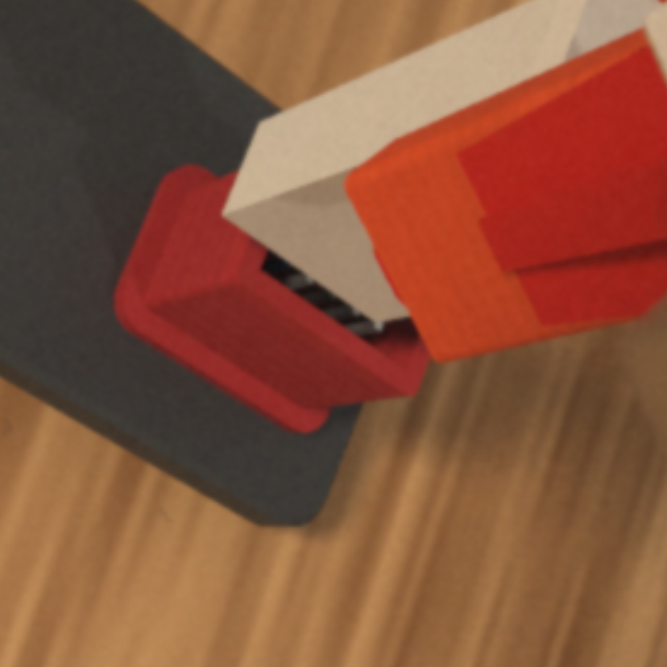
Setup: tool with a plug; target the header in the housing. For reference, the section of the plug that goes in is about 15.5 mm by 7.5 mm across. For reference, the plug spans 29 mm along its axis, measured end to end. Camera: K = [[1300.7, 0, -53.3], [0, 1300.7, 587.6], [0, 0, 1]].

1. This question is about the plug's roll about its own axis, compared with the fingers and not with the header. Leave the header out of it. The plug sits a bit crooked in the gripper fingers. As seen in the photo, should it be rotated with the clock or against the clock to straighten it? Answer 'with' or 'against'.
with
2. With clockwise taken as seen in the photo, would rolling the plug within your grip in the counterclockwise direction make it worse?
Yes
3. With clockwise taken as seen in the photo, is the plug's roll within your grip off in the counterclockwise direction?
Yes
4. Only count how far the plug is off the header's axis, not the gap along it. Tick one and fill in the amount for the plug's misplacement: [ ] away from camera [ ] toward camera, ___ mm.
Toward camera, 5 mm
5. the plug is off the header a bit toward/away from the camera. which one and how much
toward, 5 mm
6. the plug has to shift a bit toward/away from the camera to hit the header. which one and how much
away, 5 mm
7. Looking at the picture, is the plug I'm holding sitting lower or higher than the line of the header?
higher
